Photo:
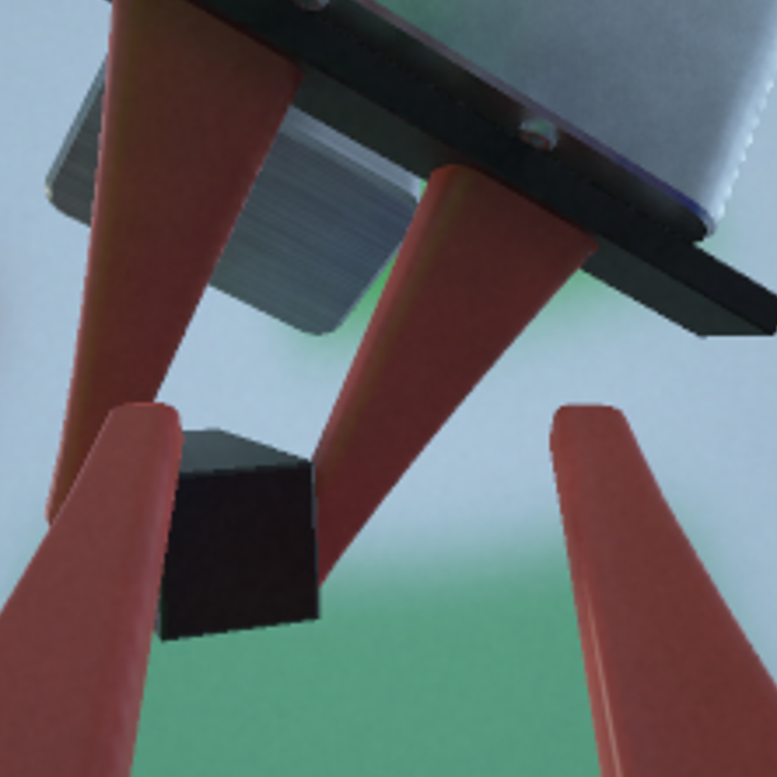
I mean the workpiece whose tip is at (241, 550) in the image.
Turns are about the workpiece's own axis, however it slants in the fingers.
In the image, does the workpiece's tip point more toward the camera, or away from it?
toward
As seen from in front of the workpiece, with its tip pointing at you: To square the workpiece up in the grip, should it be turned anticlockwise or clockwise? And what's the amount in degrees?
27° clockwise
